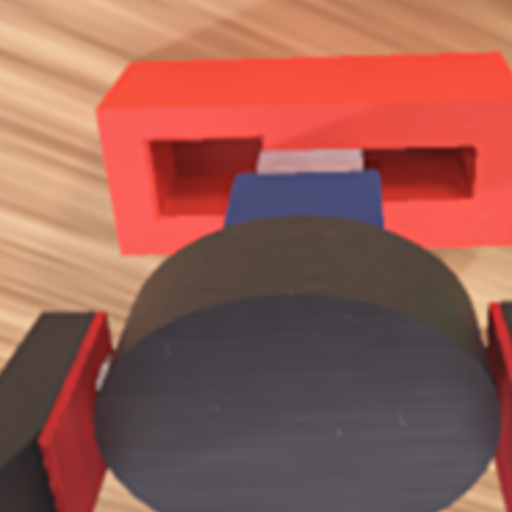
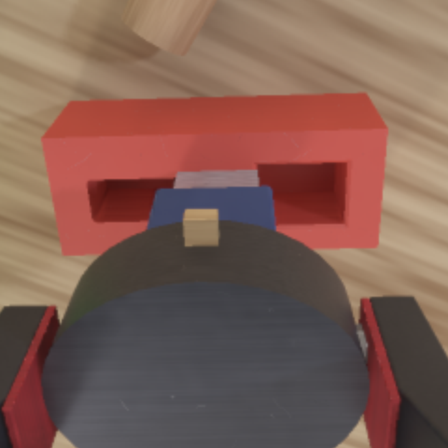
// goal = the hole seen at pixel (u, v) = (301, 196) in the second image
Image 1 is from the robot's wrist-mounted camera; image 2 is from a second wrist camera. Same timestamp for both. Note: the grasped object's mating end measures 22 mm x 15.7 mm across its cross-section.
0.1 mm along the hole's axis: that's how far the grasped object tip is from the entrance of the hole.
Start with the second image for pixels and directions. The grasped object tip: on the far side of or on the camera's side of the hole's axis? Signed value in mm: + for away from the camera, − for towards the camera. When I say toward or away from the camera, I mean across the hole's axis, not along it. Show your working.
The second image: tip at (218, 195), hole at (301, 196)
The first image: tip at (312, 181), hole at (208, 180)
Let g be the gap along the axis, d the offset away from the second image's camera, and s the offset to the right in the second image
s ≈ -23.2 mm
In the second image it looks -4.9 mm out along the axis: 0.41 g + 0.9 d + 0.14 s = -4.9
In the first image it looks -7.1 mm out along the axis: 0.43 g - 0.82 d + 0.38 s = -7.1
Solving: g = 0.3 mm, d = -2.0 mm
Answer: -2.0
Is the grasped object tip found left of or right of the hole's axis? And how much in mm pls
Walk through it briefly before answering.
Tip at (218, 195), hole at (301, 196)
Gap along the axis ≈ 0.1 mm
Pushed straight in, it lands at (218, 195)
Its miss has a component of 82.7 px left
Scale that way ≈ 3.56 px/mm
Offset = 82.7 / 3.56 = 23.2 mm
Answer: left, 23.2 mm
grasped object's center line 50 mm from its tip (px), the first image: (305, 298)
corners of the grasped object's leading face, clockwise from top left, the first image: (263, 151), (358, 148), (359, 209), (268, 212)
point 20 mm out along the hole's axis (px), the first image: (196, 219)
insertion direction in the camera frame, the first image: [0.00, -0.51, 0.86]
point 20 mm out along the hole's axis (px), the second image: (307, 227)
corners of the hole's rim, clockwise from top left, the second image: (256, 165), (348, 163), (344, 225), (257, 227)
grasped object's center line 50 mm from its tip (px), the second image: (212, 288)
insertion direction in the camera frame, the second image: [0.00, -0.51, 0.86]
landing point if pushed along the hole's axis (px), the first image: (312, 180)
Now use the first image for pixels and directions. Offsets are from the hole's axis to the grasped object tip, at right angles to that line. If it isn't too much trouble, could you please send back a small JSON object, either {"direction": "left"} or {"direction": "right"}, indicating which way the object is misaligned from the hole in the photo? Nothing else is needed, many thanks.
{"direction": "right"}
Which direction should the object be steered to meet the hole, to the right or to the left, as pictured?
It should be steered to the left.
